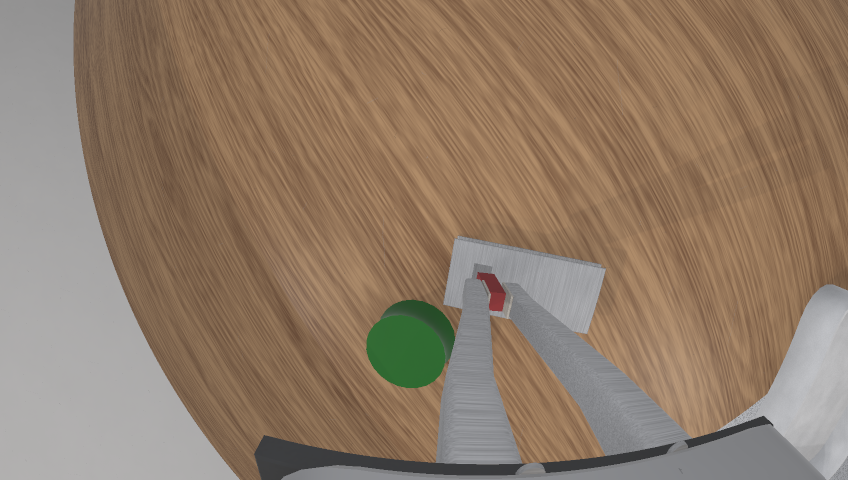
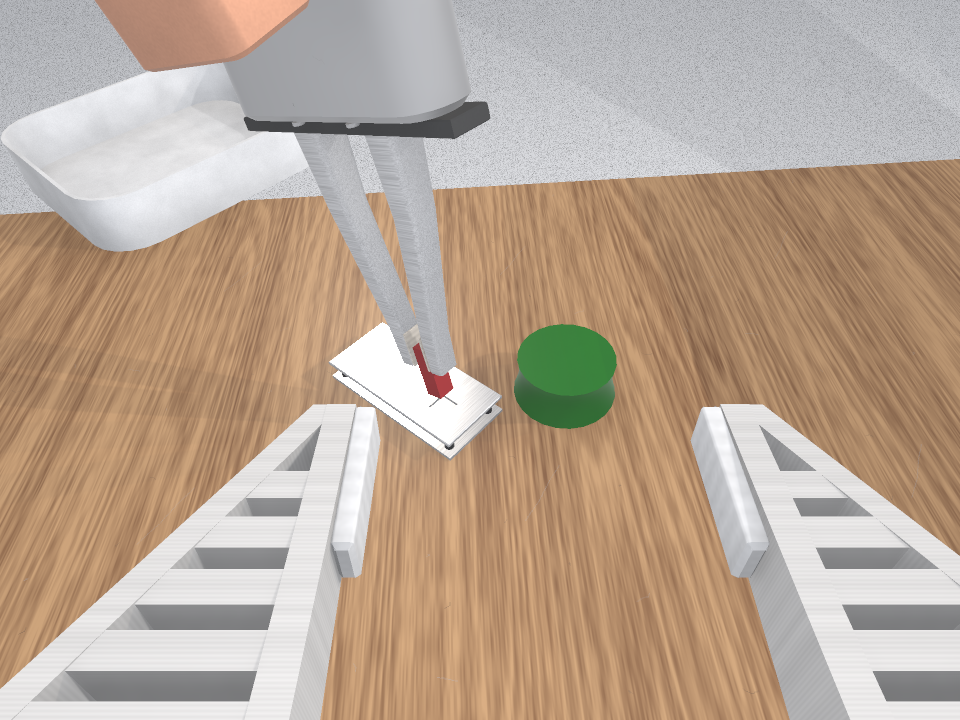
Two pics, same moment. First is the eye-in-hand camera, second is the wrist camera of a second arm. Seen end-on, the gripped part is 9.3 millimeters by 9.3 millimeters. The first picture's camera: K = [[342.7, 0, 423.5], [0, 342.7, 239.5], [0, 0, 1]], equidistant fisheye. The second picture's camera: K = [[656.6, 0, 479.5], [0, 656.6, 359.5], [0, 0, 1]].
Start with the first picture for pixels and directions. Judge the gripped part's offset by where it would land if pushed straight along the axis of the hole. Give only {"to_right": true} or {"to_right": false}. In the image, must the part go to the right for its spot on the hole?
{"to_right": false}

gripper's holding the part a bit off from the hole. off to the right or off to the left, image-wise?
to the right

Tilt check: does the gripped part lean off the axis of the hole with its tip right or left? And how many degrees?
left, 15 degrees

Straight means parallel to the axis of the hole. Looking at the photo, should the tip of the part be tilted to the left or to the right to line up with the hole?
To the right.

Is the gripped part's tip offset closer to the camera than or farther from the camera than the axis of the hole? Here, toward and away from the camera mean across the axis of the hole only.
farther

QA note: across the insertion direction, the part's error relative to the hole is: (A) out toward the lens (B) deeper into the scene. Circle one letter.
B

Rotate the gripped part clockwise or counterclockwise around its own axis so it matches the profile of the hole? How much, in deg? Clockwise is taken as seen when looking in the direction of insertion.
clockwise, 1 degree
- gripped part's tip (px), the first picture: (484, 281)
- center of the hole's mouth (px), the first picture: (481, 273)
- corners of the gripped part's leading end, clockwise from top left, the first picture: (477, 272), (494, 273), (491, 289), (474, 288)
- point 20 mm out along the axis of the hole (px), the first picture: (478, 283)
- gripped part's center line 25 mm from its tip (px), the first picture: (493, 298)
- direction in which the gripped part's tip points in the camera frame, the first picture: [0.00, -0.23, 0.97]
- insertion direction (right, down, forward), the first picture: [0.26, -0.15, 0.95]
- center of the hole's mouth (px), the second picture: (443, 405)
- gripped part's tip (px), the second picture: (440, 391)
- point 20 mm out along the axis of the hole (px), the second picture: (440, 378)
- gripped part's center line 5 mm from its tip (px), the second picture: (438, 383)
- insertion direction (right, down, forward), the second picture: [0.04, 0.69, 0.72]
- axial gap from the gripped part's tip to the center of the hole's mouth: 7.3 mm
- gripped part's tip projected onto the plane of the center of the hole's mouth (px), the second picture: (441, 400)
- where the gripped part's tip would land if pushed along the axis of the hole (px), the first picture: (485, 277)
